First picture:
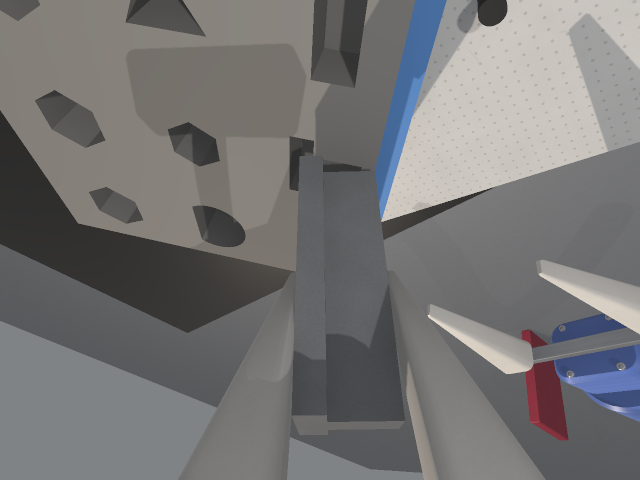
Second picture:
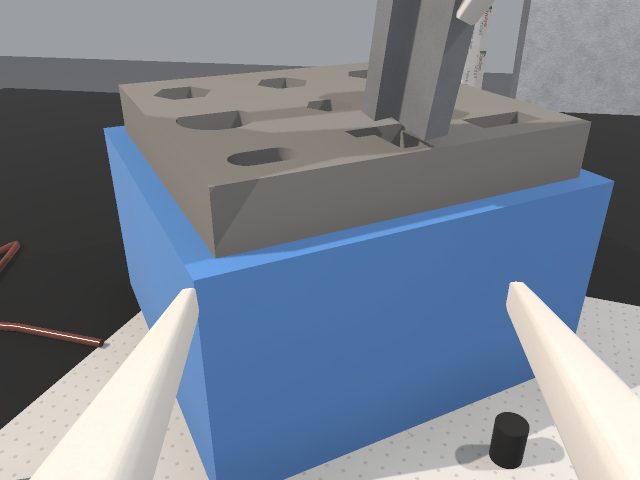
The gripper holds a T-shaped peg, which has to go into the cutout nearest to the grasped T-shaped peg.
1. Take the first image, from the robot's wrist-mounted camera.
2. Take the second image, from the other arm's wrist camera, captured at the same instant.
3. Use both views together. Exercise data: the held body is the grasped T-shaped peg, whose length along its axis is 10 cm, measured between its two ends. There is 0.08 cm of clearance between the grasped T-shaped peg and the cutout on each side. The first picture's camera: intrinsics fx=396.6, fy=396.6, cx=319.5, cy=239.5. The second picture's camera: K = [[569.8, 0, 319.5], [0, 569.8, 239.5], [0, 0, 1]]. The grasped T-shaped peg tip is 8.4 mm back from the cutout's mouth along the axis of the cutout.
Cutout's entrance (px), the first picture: (324, 171)
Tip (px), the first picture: (337, 182)
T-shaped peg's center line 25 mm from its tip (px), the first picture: (339, 227)
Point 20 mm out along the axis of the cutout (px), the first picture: (314, 202)
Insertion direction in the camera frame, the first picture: [0.21, -0.78, 0.59]
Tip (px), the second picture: (412, 121)
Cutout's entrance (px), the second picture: (394, 136)
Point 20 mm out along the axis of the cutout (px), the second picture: (397, 91)
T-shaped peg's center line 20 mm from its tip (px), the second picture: (421, 77)
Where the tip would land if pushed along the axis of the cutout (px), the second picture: (410, 139)
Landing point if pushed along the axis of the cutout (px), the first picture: (341, 169)

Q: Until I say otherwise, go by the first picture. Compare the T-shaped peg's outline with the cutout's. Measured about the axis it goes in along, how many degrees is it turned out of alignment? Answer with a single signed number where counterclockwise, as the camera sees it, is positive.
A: +5 degrees

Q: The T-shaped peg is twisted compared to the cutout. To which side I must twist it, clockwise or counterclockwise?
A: Clockwise

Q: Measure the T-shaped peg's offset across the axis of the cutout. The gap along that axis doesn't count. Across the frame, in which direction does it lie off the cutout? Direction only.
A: right

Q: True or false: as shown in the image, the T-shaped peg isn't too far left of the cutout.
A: True

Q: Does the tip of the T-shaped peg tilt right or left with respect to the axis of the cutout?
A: Left

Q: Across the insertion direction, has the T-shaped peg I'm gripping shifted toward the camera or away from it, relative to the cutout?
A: It has shifted toward the camera.
